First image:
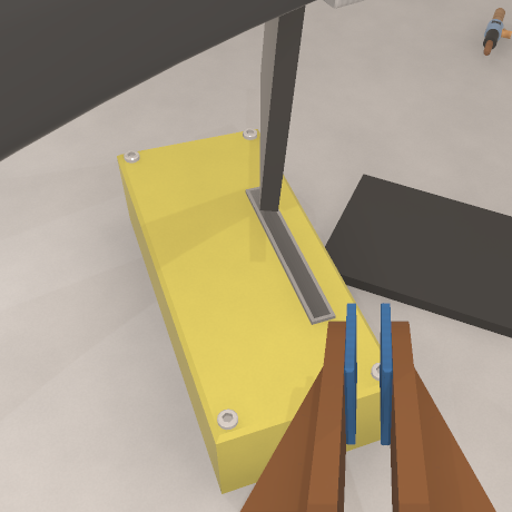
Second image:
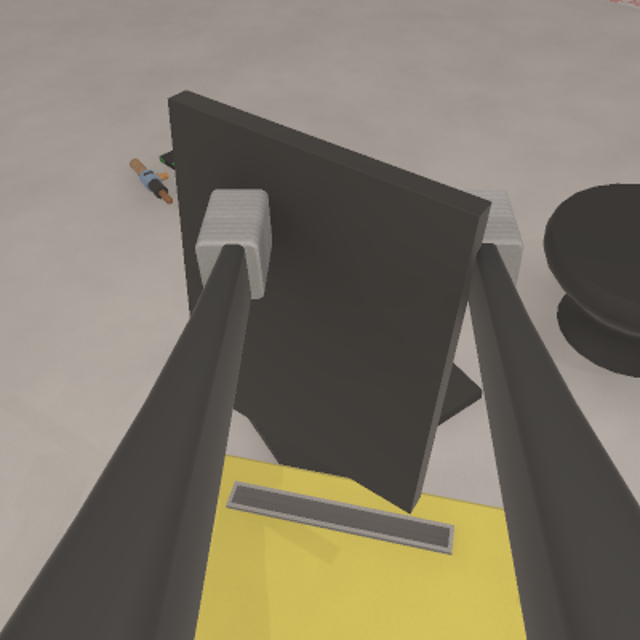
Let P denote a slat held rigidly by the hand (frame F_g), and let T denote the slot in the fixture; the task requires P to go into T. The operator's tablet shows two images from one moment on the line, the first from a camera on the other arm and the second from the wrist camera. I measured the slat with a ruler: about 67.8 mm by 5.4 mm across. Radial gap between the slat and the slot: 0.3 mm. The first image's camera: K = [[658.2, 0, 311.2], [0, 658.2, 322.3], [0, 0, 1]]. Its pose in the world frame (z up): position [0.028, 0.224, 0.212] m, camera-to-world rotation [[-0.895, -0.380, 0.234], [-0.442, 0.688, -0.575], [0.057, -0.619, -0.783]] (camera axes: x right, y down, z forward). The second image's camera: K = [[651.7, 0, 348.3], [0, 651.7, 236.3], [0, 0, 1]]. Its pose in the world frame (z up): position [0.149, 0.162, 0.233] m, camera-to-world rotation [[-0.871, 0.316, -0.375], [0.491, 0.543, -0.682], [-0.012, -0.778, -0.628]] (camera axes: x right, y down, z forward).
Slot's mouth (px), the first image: (287, 247)
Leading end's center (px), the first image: (268, 135)
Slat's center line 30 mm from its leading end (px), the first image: (277, 50)
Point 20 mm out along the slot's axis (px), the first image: (288, 206)
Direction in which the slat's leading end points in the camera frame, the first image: [-0.14, 0.58, 0.81]
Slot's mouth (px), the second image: (338, 515)
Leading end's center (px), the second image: (301, 439)
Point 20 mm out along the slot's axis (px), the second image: (337, 480)
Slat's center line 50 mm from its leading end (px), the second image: (307, 298)
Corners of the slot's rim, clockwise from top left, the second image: (237, 484), (450, 528), (448, 547), (230, 502)
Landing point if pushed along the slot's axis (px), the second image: (309, 524)
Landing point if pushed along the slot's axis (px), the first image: (267, 236)
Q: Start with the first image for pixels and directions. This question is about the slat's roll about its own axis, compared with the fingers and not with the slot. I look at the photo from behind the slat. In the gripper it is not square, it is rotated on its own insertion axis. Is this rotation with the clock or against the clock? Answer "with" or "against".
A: with
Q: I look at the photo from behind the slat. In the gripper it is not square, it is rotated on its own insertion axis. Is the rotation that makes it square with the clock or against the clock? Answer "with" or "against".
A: against
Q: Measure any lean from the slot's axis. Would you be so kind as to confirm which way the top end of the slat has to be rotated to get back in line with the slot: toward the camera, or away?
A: Away
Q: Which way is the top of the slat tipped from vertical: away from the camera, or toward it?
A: toward
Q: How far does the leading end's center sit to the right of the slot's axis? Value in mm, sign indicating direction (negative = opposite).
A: -7.2
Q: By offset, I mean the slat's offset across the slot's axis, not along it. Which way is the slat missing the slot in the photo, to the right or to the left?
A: It's missing it to the left.
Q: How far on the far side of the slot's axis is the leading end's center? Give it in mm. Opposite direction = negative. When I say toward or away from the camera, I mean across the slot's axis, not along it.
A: 5.8
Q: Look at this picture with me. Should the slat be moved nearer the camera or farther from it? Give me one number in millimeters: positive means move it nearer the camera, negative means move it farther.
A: +5.8 mm
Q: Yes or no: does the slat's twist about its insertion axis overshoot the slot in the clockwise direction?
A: Yes
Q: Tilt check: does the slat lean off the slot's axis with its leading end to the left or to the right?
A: Left
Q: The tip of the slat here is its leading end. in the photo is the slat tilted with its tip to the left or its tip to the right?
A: left
